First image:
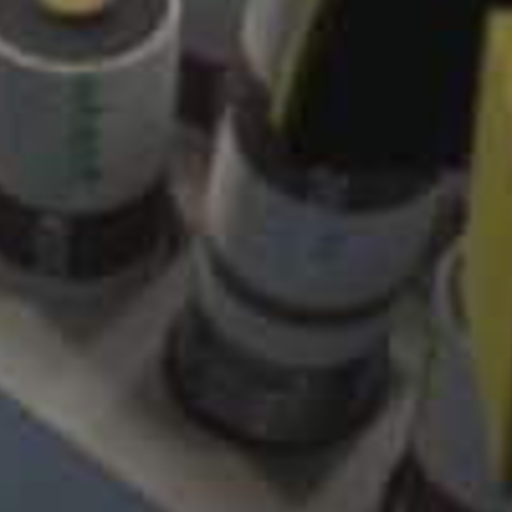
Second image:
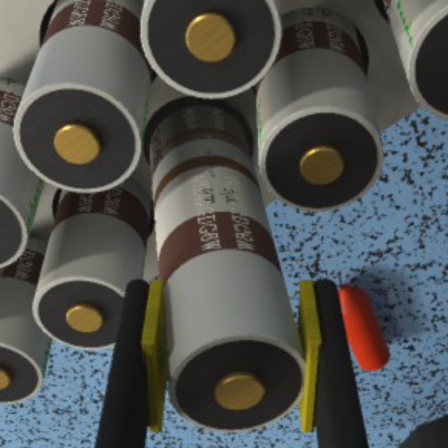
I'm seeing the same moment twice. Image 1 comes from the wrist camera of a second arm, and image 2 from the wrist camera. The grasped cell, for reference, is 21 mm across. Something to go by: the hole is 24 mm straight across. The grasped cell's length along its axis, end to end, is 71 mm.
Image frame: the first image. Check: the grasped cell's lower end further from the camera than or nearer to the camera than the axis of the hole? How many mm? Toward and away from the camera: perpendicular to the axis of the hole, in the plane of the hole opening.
nearer, 0.2 mm
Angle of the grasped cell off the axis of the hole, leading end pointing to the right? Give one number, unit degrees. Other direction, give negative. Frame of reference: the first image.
-5.2
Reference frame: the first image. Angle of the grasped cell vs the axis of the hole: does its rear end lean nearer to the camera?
yes
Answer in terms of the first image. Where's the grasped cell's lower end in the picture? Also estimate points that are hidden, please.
(276, 355)
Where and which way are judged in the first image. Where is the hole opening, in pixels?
(276, 362)
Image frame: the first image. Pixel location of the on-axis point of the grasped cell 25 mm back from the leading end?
(316, 212)
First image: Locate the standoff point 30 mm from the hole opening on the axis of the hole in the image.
(298, 163)
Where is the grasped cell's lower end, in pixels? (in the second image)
(198, 150)
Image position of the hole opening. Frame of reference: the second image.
(198, 146)
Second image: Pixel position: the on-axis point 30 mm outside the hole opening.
(193, 234)
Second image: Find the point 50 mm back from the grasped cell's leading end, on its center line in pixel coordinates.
(224, 300)
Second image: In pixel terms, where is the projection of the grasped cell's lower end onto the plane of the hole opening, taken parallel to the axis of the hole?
(199, 146)
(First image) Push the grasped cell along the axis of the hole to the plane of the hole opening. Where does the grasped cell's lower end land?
(275, 363)
